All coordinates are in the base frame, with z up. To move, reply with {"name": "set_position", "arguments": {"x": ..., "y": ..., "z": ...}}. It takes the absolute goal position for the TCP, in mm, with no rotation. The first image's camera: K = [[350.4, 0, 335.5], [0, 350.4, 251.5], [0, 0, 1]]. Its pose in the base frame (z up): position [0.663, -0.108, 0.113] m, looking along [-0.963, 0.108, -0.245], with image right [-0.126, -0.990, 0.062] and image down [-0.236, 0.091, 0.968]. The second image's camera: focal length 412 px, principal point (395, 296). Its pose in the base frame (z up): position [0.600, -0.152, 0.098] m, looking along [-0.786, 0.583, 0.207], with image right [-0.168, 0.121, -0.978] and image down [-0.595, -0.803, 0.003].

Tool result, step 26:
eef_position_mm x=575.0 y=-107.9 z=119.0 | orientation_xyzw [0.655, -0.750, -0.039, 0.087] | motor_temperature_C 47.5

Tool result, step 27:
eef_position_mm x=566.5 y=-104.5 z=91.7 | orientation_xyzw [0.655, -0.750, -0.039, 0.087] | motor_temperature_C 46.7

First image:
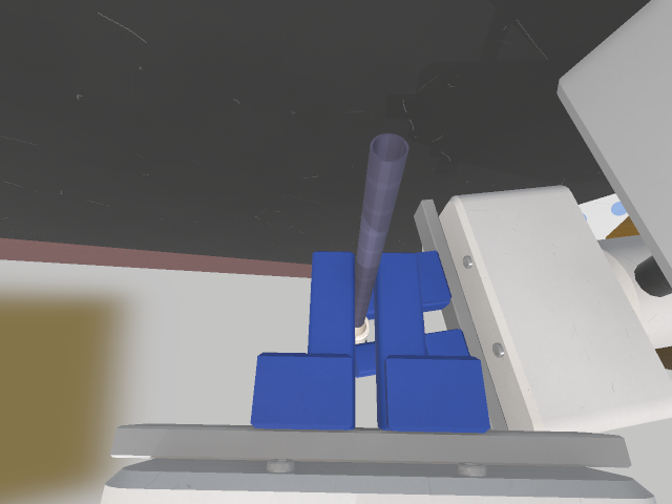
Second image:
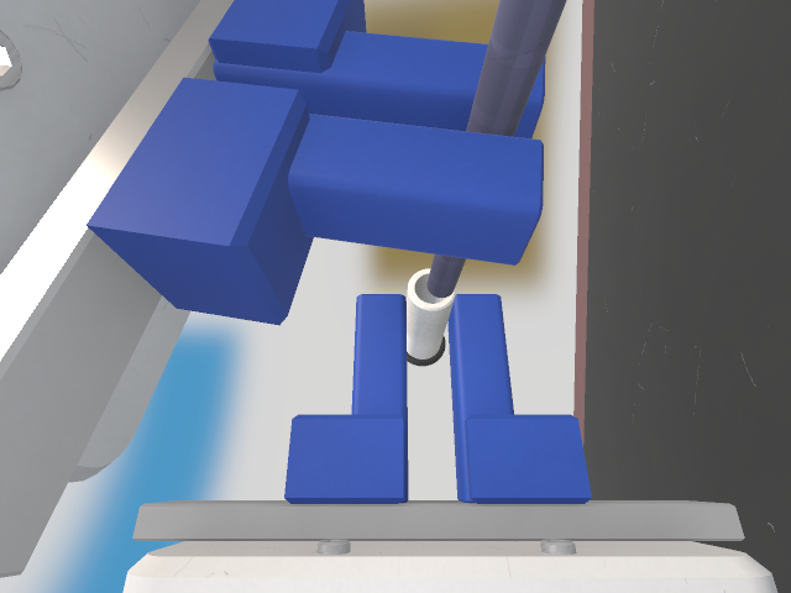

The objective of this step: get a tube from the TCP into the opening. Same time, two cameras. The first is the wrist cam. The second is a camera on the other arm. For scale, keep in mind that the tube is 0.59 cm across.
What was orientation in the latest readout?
[0.655, -0.750, -0.039, 0.087]
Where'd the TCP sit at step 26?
x=575.0 y=-107.9 z=119.0
